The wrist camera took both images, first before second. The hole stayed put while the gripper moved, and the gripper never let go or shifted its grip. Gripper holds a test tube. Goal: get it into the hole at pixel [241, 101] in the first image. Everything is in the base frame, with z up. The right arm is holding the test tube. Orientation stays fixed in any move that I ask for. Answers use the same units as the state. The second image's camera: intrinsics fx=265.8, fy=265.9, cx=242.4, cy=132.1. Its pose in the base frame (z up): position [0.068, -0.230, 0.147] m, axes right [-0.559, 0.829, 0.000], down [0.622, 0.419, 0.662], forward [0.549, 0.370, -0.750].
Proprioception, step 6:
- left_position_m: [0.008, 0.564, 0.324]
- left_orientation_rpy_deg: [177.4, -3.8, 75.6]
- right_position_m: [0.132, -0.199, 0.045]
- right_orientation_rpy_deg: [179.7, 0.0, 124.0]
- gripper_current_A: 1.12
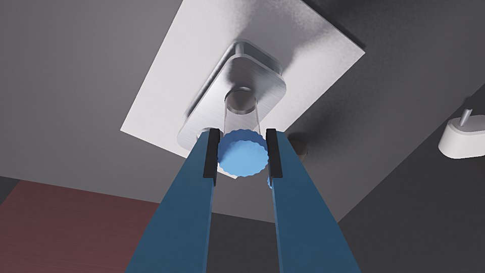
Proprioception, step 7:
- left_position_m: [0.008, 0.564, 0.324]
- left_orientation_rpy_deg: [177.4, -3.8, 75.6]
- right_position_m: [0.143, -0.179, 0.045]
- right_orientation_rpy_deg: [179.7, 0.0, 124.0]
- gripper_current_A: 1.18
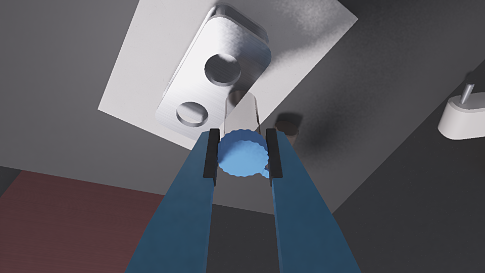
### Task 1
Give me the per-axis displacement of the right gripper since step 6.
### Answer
[0.011, 0.020, 0.000]

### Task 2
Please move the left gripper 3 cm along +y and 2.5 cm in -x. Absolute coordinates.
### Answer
[-0.017, 0.594, 0.324]

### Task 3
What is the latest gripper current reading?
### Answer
1.18 A
